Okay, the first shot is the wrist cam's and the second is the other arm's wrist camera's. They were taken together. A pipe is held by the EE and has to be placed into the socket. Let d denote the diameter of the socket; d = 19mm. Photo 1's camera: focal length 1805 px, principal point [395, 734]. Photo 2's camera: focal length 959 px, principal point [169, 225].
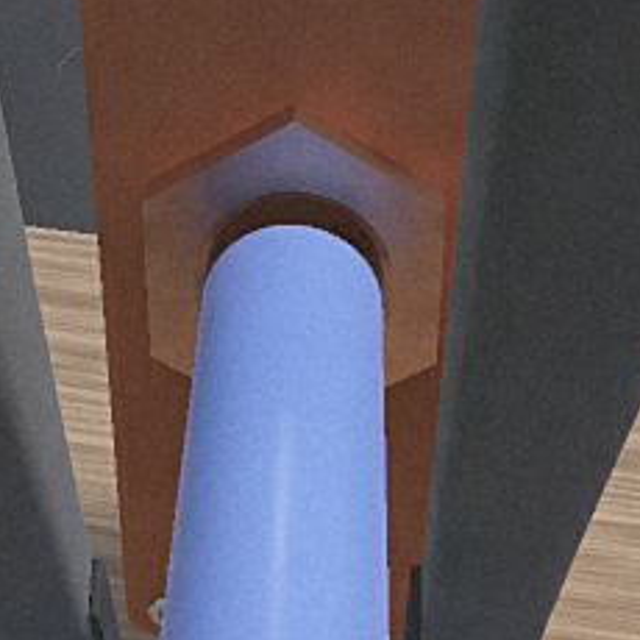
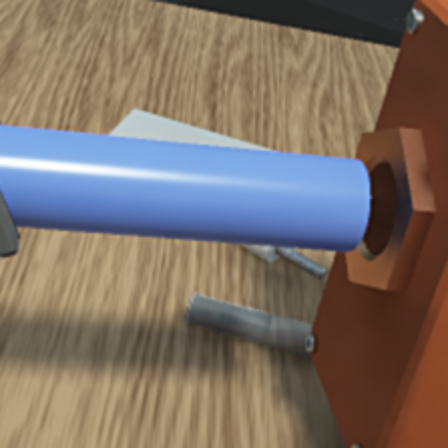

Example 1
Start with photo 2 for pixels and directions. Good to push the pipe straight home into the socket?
Yes. It's lined up and straight, so push it straight in.
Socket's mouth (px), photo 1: [294, 285]
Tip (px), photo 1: [292, 308]
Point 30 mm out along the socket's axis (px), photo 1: [286, 441]
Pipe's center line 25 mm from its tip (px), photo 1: [285, 440]
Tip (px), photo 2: [350, 205]
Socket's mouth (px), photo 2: [373, 207]
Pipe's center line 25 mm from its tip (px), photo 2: [231, 195]
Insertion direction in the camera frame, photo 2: [0.98, 0.08, 0.20]
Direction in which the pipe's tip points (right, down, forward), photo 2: [0.98, 0.08, 0.20]
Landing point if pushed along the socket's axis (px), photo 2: [373, 207]
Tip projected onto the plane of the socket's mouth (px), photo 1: [293, 285]
